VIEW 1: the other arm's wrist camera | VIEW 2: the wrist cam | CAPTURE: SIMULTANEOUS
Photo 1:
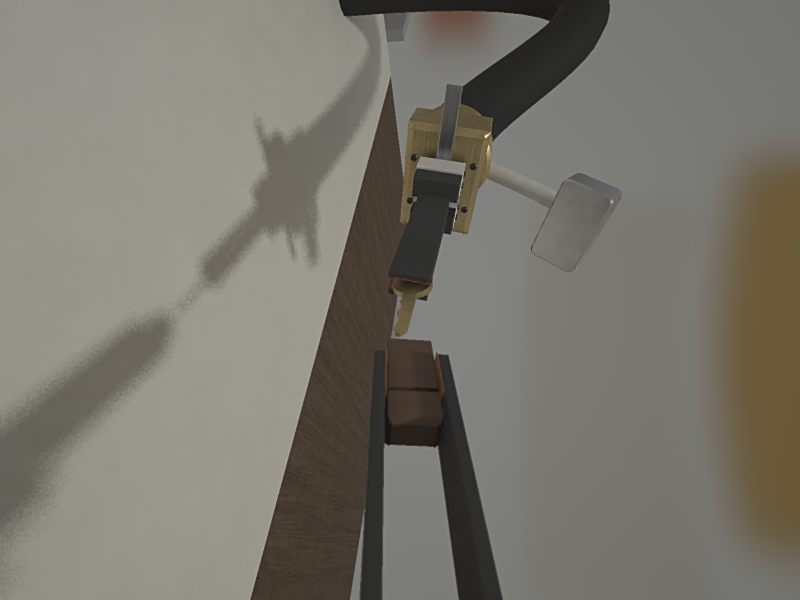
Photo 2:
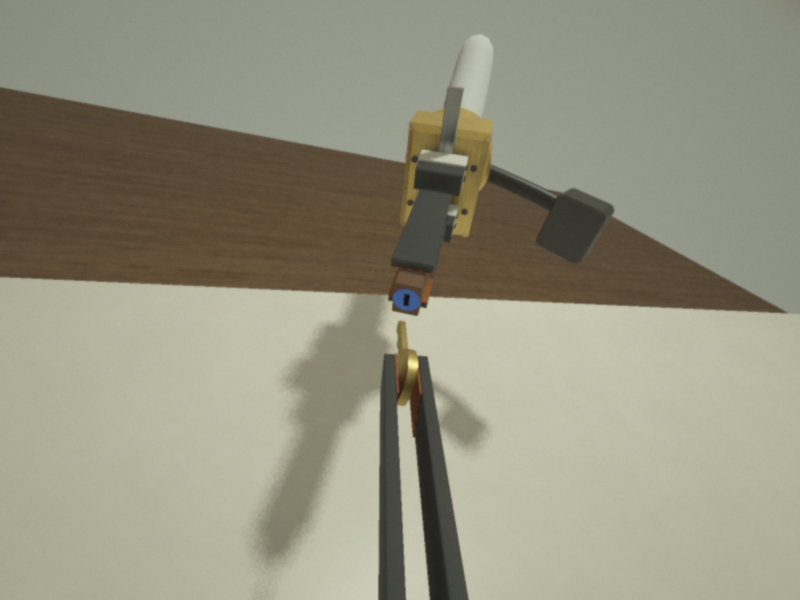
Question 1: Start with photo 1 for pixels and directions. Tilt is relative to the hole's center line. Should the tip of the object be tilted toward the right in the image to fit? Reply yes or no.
yes

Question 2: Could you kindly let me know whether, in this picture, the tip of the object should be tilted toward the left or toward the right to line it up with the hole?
The tip should be tilted toward the right.

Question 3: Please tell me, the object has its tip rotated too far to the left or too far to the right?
Too far to the left.

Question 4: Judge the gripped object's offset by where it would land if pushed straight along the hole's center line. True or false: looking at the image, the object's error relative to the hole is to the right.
False

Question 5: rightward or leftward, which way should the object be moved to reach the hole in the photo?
rightward

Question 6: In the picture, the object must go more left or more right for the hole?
More right

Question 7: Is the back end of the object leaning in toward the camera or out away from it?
toward
